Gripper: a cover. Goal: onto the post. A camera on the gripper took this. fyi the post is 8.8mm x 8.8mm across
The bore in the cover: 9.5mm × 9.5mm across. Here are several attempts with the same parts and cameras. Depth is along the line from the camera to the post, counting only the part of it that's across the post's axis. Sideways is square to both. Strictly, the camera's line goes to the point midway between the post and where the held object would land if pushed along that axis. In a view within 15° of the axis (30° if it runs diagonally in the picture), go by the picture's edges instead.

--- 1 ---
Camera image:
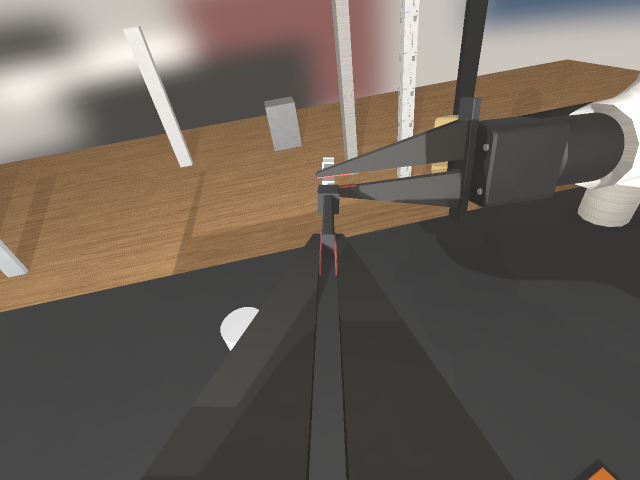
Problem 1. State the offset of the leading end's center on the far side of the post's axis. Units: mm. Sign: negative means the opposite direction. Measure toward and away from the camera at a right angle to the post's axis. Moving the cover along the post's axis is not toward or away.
0.0
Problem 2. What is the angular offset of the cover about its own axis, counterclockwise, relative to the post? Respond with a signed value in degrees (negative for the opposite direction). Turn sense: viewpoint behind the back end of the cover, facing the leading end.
0.0
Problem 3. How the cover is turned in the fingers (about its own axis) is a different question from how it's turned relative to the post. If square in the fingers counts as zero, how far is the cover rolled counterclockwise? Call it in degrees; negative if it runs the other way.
0.0
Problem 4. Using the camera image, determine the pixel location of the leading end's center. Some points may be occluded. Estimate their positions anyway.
(328, 193)
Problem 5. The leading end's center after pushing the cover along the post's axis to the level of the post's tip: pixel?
(328, 186)

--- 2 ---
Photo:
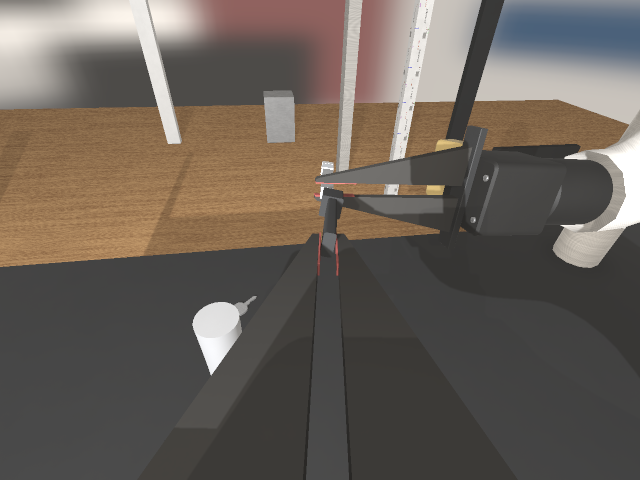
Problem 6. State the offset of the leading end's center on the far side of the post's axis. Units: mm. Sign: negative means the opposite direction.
0.0
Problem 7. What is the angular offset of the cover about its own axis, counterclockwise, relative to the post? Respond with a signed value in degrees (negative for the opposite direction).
-2.0
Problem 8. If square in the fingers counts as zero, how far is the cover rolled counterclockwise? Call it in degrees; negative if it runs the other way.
-10.8
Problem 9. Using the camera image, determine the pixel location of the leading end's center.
(331, 198)
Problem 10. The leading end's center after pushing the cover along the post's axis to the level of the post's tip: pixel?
(331, 193)

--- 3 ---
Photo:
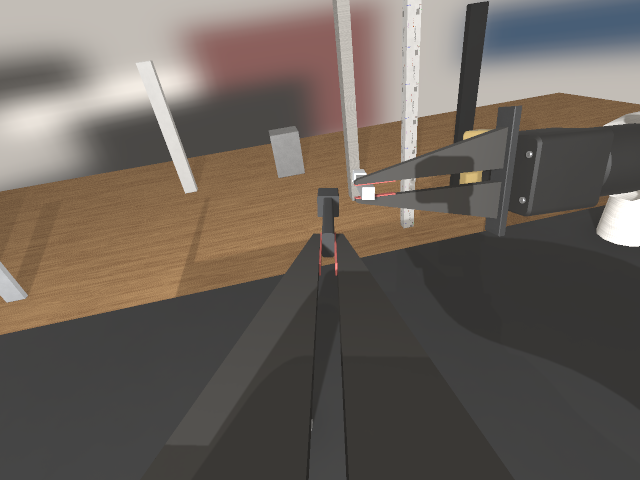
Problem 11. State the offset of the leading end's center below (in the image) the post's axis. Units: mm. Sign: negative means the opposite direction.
+0.7
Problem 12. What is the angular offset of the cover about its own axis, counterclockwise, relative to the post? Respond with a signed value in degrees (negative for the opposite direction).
0.0
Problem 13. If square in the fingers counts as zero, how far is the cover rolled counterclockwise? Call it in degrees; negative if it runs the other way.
0.0
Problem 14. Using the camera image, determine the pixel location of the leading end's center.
(328, 197)
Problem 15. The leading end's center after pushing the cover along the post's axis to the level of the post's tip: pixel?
(328, 194)

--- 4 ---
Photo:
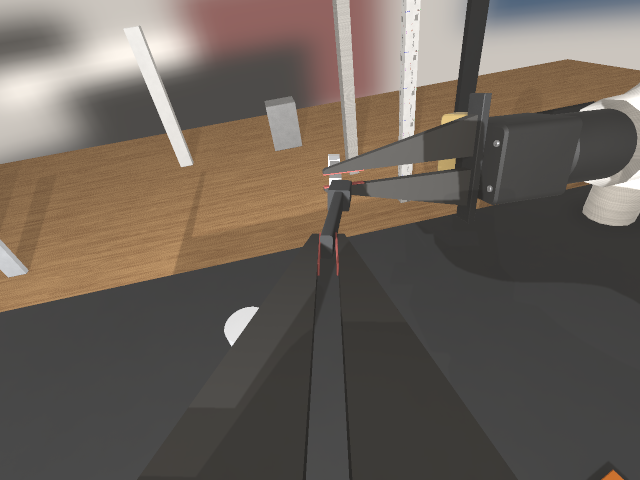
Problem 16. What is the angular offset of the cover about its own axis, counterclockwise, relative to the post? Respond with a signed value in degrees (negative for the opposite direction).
0.0
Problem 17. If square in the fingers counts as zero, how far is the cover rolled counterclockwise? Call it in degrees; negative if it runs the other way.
+0.2
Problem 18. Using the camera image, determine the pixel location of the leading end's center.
(341, 189)
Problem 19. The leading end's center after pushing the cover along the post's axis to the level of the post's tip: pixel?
(340, 183)

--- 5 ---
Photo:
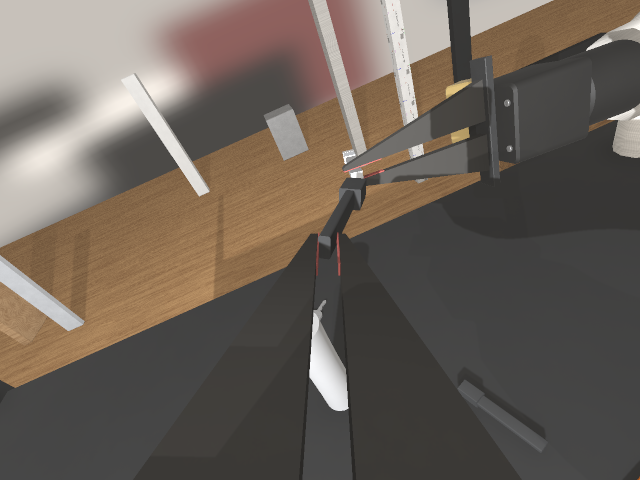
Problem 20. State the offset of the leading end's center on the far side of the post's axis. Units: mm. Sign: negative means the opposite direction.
-1.9
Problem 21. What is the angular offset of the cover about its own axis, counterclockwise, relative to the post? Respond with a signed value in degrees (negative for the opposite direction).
-12.7
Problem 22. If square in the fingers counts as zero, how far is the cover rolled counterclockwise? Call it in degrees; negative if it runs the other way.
+0.5
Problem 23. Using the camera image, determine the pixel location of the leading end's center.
(355, 187)
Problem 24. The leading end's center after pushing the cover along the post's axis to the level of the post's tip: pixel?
(352, 177)

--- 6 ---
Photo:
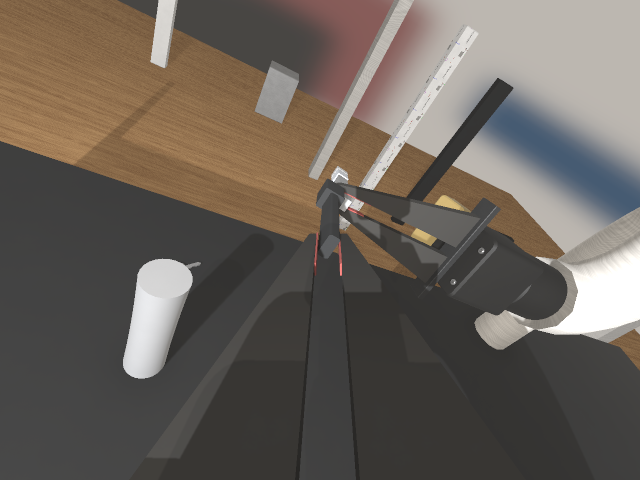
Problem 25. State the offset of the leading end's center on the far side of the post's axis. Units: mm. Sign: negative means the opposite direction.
-9.9
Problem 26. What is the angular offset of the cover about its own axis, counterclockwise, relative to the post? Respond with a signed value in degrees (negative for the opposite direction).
+2.3
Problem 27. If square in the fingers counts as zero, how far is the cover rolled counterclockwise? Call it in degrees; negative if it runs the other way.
-31.7
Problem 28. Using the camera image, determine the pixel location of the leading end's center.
(330, 191)
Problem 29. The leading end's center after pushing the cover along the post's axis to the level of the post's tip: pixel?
(330, 190)

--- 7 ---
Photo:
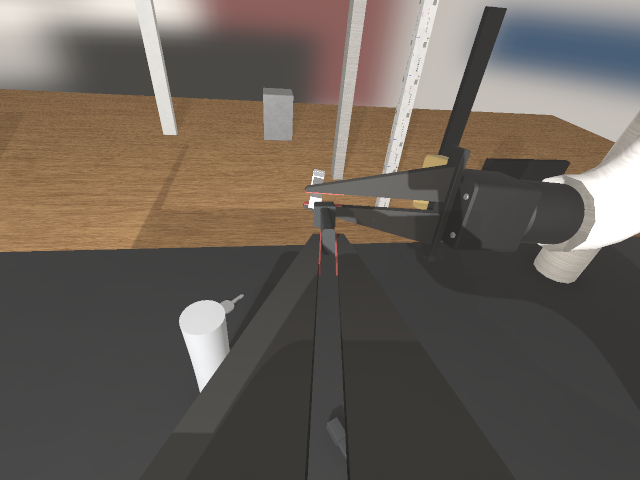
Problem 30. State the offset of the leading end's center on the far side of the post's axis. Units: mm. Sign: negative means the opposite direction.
-1.3
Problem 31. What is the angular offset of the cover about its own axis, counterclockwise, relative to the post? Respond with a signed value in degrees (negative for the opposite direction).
+12.2
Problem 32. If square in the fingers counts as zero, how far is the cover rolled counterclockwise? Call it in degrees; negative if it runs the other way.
+0.2
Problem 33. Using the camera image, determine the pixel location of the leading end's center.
(323, 211)
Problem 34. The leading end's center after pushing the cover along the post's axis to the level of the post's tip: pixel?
(324, 202)

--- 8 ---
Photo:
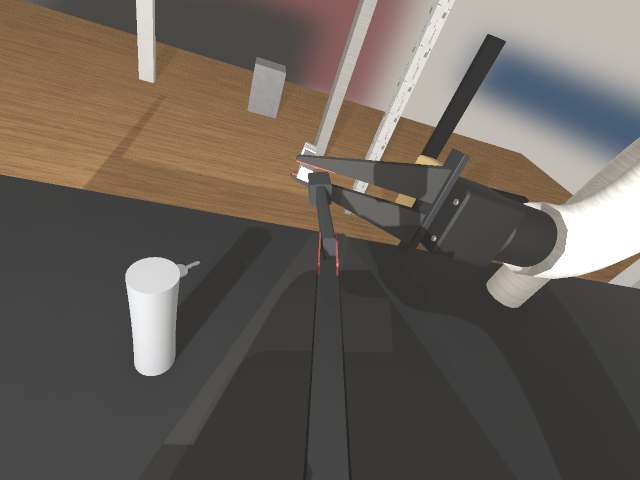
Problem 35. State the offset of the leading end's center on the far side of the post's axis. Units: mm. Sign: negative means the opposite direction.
+1.0
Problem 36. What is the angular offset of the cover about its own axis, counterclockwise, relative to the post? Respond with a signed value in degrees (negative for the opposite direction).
+25.3
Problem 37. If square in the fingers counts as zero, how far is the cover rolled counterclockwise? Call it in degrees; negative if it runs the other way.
-0.3
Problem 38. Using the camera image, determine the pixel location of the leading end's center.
(318, 181)
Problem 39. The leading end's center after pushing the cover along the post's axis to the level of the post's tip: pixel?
(318, 177)
